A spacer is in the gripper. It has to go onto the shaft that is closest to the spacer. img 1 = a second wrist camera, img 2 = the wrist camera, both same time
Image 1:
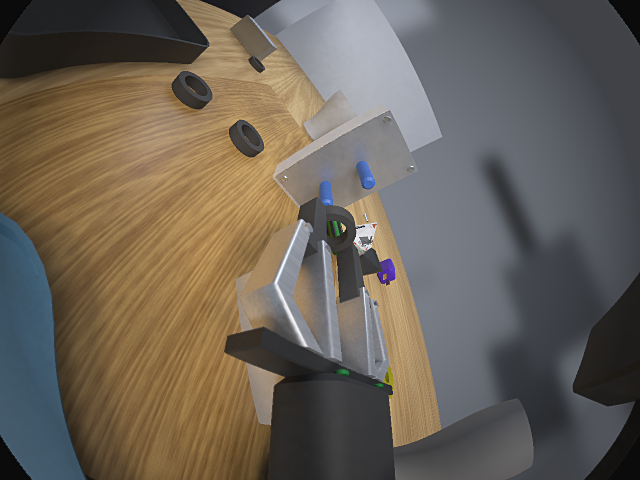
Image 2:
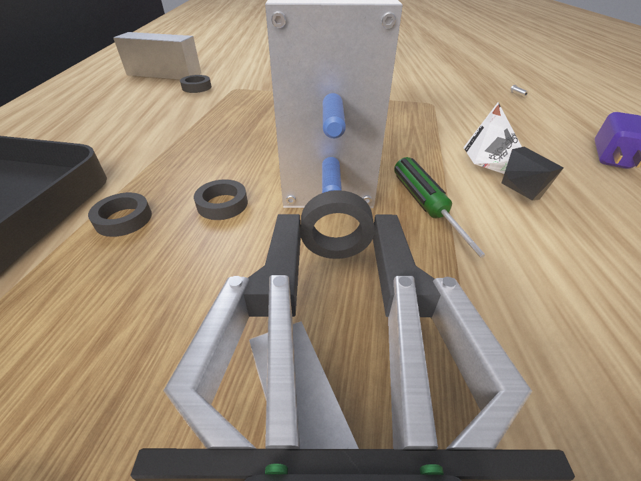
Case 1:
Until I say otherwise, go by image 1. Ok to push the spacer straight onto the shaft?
Yes. It's lined up and straight, so push it straight on.
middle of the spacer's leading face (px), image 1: [330, 225]
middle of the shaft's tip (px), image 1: [326, 206]
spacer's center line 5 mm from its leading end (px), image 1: [330, 230]
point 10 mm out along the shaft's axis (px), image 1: [326, 214]
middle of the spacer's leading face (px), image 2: [336, 219]
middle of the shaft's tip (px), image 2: [332, 195]
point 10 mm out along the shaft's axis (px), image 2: [332, 207]
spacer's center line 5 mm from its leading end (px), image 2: [336, 226]
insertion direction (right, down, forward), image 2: [0.00, -0.68, 0.74]
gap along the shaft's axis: 22 mm
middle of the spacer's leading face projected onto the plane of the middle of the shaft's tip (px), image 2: [335, 192]
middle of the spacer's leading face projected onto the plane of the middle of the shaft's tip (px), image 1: [329, 206]
